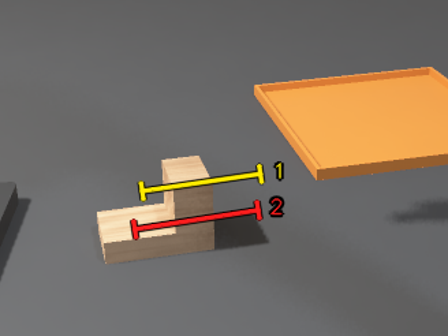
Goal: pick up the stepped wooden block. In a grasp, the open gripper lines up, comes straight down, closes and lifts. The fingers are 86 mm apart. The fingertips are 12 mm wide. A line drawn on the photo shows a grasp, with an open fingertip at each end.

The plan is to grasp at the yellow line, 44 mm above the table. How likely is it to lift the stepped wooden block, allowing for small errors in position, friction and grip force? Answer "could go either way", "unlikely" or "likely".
likely
